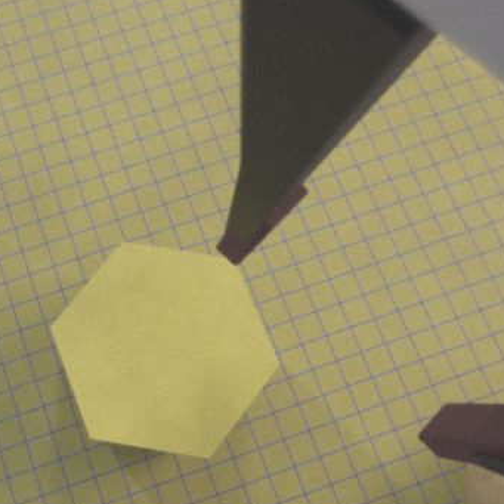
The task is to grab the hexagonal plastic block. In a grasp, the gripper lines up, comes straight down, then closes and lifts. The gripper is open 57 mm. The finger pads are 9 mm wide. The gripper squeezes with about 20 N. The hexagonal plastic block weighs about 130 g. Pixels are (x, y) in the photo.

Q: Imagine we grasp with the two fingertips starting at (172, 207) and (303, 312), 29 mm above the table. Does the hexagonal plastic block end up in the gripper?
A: No.
